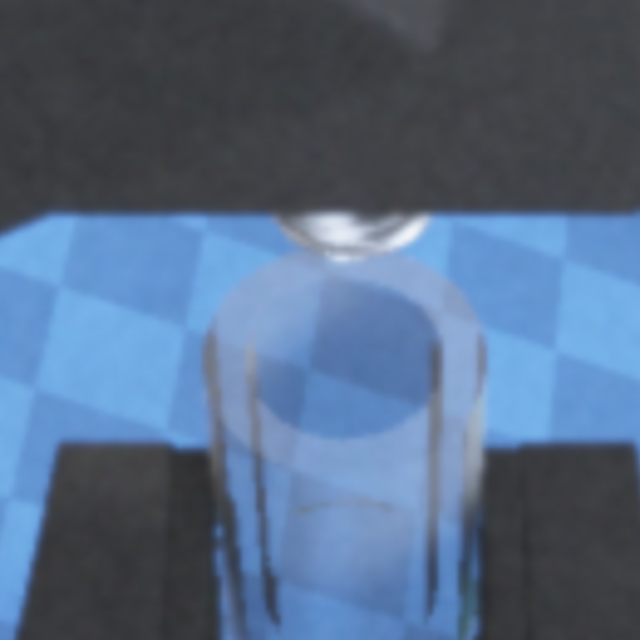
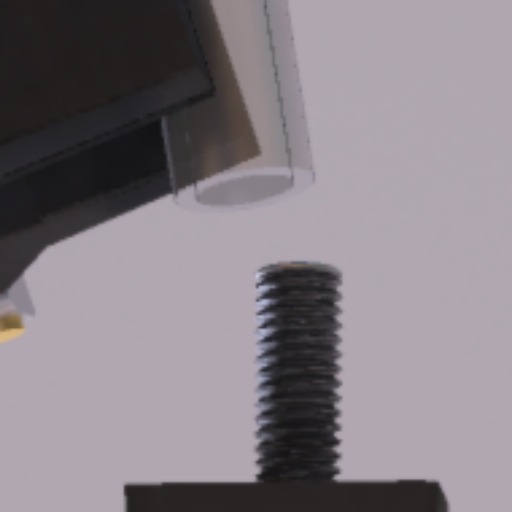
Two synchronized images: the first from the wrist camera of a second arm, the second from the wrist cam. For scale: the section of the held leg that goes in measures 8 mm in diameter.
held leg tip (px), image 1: [353, 182]
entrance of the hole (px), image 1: [344, 357]
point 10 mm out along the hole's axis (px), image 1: [341, 214]
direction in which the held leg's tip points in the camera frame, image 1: [0.05, 0.40, 0.92]
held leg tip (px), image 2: [298, 271]
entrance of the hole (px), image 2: [245, 190]
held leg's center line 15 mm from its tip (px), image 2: [297, 441]
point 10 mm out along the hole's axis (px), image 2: [263, 303]
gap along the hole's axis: 0.78 cm
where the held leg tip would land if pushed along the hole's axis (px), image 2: [284, 183]
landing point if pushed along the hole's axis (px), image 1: [355, 294]
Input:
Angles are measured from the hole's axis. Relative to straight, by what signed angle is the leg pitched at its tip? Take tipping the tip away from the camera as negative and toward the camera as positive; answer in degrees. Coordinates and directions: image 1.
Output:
-9°
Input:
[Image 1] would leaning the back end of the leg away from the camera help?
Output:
yes
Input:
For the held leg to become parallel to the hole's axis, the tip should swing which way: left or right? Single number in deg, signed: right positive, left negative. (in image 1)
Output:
-3
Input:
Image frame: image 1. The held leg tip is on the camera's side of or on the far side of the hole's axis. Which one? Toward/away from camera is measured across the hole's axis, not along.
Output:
far side
